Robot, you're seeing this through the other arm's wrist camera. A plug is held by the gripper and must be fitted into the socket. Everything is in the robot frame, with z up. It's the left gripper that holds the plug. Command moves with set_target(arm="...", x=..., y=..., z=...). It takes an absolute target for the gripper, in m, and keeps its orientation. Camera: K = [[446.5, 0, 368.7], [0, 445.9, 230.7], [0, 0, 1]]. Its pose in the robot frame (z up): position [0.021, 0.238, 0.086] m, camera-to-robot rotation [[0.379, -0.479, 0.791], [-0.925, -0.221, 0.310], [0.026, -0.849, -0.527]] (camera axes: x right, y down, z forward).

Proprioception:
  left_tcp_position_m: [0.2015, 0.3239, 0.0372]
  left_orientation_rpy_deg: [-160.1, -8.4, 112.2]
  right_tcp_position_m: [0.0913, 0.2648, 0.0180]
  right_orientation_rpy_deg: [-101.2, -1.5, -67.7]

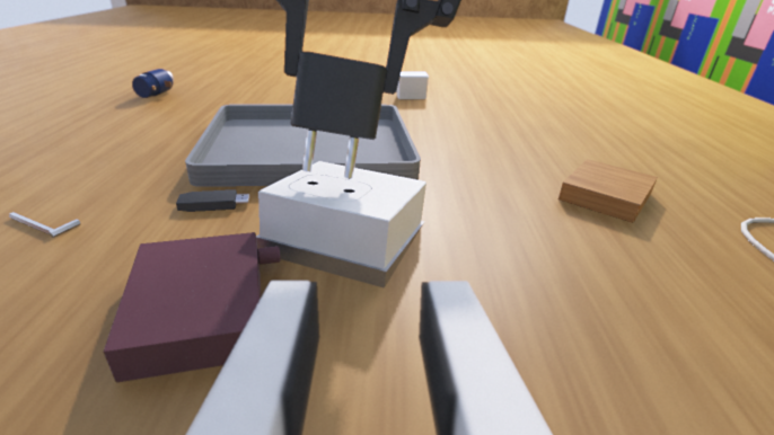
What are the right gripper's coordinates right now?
[0.0913, 0.2648, 0.0180]
